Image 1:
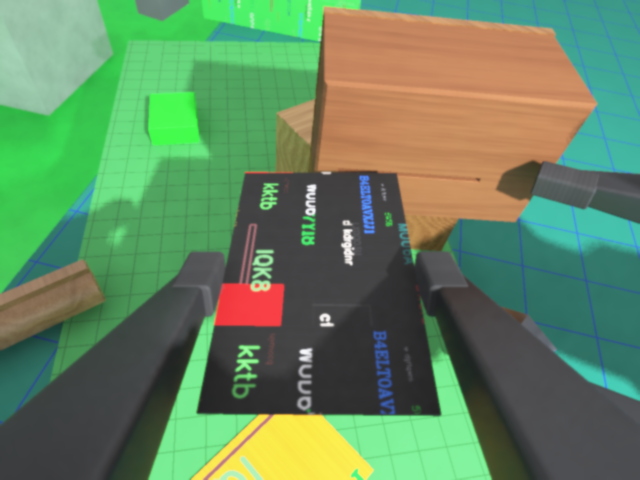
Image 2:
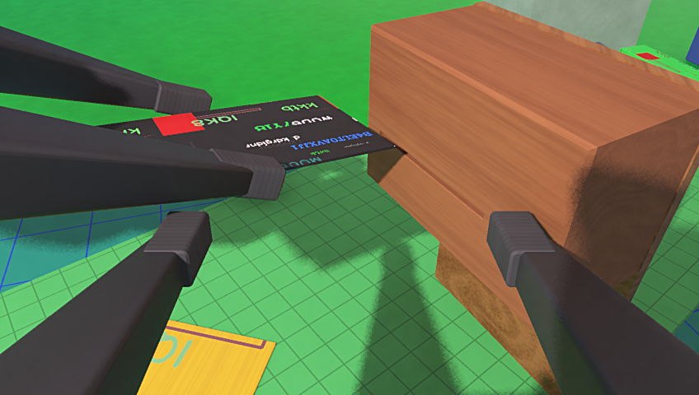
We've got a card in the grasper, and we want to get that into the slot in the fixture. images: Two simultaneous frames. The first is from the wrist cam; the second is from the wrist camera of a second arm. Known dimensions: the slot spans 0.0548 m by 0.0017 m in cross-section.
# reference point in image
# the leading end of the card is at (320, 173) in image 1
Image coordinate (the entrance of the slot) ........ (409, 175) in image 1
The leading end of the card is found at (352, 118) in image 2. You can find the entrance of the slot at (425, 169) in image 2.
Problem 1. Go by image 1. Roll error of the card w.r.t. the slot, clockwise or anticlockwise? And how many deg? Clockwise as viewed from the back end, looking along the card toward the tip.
anticlockwise, 5°
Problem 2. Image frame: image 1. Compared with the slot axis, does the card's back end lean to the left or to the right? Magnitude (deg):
right, 1°
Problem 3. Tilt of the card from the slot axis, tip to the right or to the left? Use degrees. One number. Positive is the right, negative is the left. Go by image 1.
-1
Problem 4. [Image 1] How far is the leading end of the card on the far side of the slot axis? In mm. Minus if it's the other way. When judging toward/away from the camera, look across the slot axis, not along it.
-12.2
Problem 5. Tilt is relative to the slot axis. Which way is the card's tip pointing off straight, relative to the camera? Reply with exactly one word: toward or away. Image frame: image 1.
away
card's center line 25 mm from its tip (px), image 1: (320, 221)
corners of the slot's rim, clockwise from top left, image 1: (339, 168), (478, 178), (477, 182), (339, 171)
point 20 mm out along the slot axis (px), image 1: (416, 215)
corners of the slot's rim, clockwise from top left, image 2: (380, 131), (481, 212), (480, 217), (380, 135)
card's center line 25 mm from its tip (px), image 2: (288, 129)
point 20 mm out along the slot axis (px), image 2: (372, 187)
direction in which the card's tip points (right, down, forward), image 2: [0.87, -0.21, 0.45]
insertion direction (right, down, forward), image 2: [0.87, -0.30, 0.40]
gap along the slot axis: 7.0 mm
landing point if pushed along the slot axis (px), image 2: (369, 114)
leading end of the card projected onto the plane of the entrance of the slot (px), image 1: (321, 159)
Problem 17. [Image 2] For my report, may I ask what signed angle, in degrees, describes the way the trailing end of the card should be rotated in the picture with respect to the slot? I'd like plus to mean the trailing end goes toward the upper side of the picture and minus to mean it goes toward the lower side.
-5°
